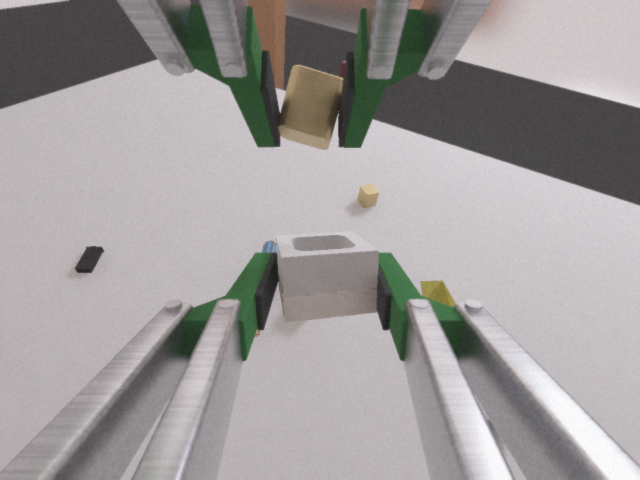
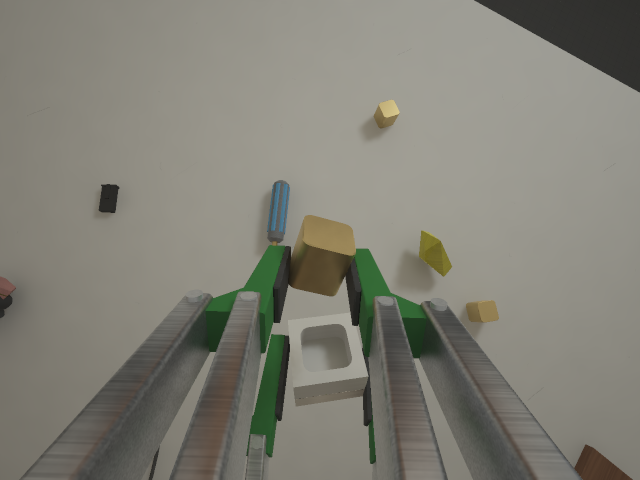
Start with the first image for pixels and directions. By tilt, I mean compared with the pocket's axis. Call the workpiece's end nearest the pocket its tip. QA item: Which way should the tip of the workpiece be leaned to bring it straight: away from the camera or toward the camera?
The tip should be leaned 9° away from the camera.
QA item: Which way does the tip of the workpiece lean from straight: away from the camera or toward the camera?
The tip leans 9° toward the camera.
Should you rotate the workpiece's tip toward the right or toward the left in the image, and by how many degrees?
Toward the right, 17°
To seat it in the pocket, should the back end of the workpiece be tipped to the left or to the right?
left
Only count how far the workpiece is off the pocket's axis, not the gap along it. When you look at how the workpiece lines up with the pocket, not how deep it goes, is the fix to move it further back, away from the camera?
No
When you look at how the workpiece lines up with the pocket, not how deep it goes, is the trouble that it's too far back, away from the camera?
Yes
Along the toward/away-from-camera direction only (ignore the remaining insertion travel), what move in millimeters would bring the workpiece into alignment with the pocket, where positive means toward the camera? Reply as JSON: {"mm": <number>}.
{"mm": 11.3}
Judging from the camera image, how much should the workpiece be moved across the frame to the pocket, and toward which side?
6.1 mm toward the right
